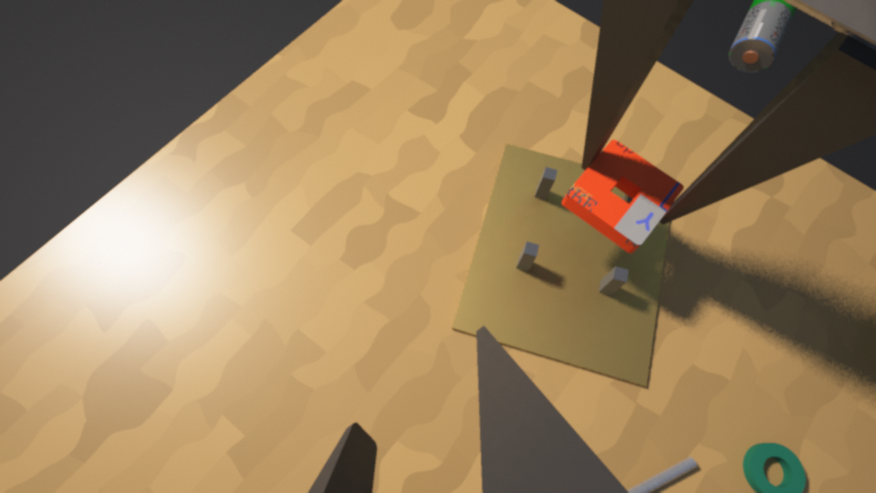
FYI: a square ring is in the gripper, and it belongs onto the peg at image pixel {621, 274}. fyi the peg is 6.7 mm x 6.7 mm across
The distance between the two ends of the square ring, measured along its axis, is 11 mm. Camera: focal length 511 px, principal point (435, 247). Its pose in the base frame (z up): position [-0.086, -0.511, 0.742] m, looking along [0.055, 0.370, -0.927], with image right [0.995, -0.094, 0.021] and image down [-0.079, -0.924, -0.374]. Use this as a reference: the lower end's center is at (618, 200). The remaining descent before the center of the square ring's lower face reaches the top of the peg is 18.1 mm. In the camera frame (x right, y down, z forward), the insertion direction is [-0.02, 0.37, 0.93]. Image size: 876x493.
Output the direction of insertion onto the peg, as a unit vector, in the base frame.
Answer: [0.00, 0.00, -1.00]
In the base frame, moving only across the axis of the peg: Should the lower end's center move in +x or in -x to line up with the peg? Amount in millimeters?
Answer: +x, 1 mm
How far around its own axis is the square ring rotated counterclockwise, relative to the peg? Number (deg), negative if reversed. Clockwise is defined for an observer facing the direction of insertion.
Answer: -24
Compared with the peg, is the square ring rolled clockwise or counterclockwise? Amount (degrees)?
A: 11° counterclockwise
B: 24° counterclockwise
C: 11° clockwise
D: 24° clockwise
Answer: D
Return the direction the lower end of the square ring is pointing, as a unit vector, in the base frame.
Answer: [0.00, 0.00, -1.00]
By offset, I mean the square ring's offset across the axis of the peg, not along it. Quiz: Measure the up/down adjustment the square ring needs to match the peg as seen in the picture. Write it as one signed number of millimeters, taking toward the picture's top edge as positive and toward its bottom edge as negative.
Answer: -32 mm
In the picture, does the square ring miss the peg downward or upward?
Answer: It misses upward in the picture.
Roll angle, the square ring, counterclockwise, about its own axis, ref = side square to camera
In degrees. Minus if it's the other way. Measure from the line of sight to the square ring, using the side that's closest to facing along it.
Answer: -1
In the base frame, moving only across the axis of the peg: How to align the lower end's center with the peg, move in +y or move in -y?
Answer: -y
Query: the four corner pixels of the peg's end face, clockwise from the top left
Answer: (615, 266), (628, 270), (626, 282), (613, 278)
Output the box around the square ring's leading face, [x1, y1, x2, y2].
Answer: [560, 149, 675, 255]
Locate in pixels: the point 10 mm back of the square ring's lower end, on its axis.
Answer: (625, 190)
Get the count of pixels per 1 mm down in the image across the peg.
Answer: 1.9
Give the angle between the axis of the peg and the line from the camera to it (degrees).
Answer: 28°
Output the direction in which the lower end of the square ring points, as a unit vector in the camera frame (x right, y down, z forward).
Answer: [-0.02, 0.37, 0.93]
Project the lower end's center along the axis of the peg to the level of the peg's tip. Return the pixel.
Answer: (605, 216)
